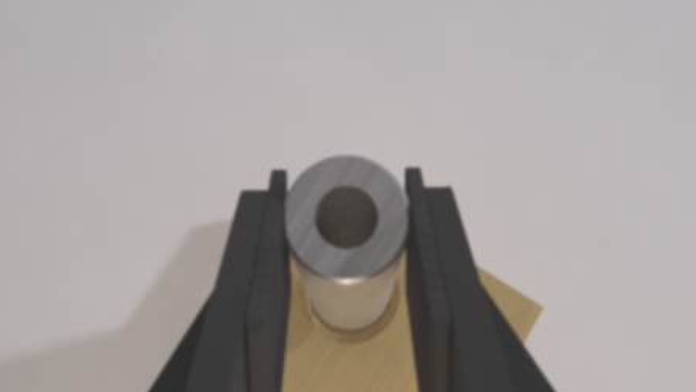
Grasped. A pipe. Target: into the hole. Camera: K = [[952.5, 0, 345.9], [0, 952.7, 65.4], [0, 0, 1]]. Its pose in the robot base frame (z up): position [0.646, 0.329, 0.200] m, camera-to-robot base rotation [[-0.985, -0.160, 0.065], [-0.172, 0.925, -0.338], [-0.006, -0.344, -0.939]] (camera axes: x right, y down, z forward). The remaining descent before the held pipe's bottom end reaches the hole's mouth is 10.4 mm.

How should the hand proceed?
It's lined up and straight, so guide it straight in.
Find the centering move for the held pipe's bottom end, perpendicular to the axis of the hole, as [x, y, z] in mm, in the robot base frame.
[0.1, -0.3, 0.0]
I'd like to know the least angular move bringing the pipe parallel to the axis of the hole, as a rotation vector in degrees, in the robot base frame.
[0, 0, 0]
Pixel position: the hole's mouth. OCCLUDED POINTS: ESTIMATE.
(349, 291)
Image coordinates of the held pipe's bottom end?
(349, 286)
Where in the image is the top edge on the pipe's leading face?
(349, 244)
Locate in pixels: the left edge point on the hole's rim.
(308, 291)
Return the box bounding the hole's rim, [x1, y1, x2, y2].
[308, 250, 390, 334]
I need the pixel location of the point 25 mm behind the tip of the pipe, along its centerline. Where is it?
(348, 265)
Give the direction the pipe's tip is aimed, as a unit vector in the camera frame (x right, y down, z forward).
[0.01, 0.34, 0.94]
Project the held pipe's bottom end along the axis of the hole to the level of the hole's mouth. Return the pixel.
(349, 293)
